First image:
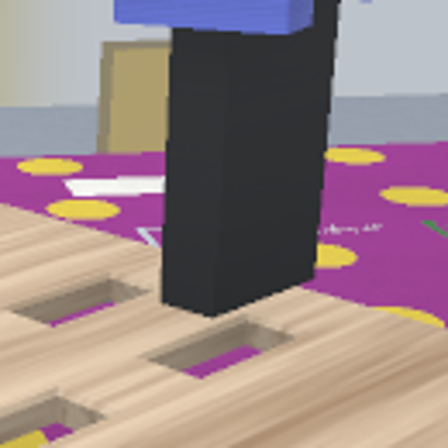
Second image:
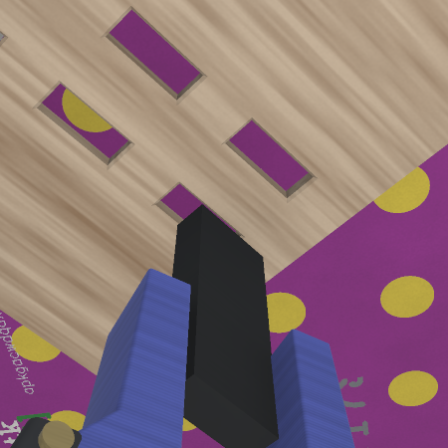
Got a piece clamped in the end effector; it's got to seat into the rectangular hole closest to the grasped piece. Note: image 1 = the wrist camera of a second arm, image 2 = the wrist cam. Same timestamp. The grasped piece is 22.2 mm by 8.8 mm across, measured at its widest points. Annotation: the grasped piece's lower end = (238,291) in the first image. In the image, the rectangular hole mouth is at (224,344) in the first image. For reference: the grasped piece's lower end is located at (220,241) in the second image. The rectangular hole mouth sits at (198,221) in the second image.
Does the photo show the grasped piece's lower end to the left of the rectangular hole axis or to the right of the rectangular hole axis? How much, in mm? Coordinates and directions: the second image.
5.9 mm right
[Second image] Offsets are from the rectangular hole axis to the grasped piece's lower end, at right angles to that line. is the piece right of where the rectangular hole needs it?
yes
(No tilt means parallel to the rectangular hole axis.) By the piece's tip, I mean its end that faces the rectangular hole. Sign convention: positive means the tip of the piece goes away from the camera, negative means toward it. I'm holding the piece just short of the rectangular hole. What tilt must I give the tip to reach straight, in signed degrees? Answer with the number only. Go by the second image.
-1.6
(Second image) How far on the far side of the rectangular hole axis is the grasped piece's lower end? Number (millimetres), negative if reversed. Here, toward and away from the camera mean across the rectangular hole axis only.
+1.9
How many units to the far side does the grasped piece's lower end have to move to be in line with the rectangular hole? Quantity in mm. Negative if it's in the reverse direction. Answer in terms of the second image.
-1.9
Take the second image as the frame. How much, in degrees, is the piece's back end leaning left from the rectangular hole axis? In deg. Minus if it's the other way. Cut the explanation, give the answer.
-0.5
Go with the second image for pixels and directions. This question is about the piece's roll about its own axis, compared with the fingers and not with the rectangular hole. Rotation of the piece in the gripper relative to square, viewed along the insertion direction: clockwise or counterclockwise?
Clockwise
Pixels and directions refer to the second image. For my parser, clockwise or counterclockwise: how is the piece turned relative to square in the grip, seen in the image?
clockwise
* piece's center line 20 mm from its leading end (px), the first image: (248,142)
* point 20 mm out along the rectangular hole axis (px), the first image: (238,196)
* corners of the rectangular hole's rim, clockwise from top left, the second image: (155,206), (179,185), (241,237), (216,256)
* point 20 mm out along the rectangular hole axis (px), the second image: (195,269)
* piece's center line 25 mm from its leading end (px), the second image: (220,304)
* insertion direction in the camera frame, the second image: [0.01, -0.47, 0.88]
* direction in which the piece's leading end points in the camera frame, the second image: [0.00, -0.45, 0.89]
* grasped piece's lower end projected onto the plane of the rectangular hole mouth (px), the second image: (221,228)
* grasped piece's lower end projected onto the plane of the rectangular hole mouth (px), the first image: (234,328)
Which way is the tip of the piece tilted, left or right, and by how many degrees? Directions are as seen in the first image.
Right, 1.6 degrees
